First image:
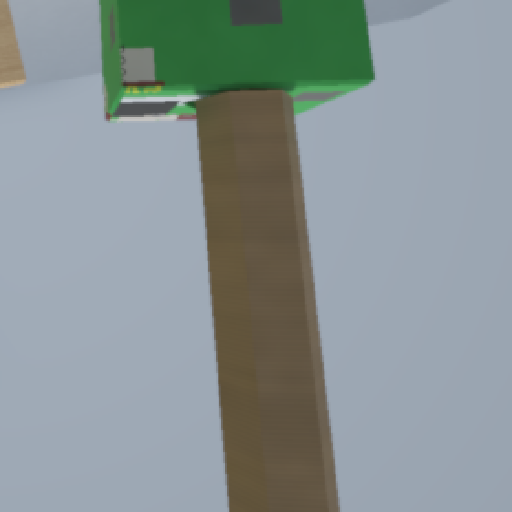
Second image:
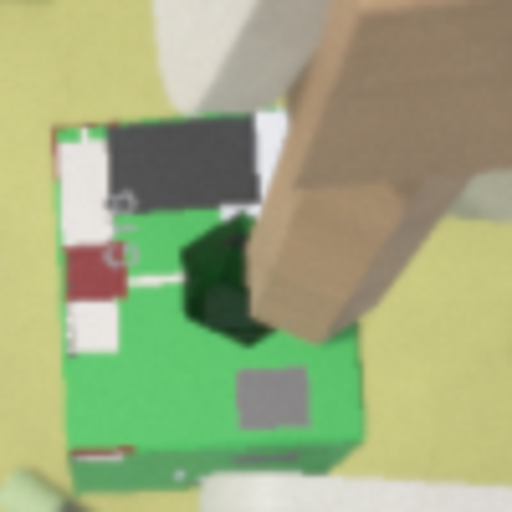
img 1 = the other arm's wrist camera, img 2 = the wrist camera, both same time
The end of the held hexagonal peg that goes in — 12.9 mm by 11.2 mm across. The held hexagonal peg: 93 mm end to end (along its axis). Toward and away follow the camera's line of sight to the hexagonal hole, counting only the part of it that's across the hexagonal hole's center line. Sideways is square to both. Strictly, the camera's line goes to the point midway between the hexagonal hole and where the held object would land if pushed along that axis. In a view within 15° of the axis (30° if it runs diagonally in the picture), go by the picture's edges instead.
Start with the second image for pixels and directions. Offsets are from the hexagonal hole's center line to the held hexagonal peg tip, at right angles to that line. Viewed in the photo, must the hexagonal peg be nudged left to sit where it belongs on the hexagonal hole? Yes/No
Yes
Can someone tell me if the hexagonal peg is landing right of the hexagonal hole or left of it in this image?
It's landing right of it.
